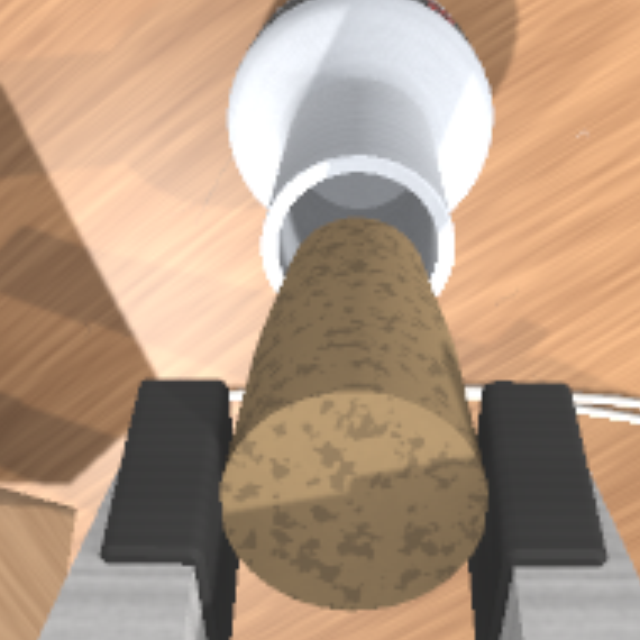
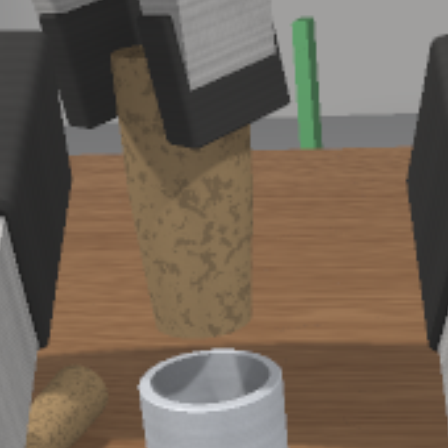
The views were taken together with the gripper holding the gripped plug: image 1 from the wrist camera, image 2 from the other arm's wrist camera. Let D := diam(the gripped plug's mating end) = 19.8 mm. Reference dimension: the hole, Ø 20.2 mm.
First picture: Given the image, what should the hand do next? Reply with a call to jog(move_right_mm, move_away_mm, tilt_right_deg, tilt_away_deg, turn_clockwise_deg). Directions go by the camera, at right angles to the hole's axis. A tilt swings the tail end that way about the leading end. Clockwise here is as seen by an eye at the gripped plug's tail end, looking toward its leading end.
jog(0.1, 0.0, 0, 0, 0)
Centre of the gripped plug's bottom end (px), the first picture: (356, 281)
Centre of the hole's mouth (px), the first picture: (358, 249)
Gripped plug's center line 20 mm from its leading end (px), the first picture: (355, 361)
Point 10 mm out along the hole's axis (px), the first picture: (357, 280)
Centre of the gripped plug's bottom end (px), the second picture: (203, 319)
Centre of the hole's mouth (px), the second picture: (210, 377)
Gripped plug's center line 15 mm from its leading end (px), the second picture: (195, 233)
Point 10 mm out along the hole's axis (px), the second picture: (204, 322)
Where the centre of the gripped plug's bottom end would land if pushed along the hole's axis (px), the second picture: (209, 377)
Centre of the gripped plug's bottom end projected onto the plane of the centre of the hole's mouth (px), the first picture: (357, 249)
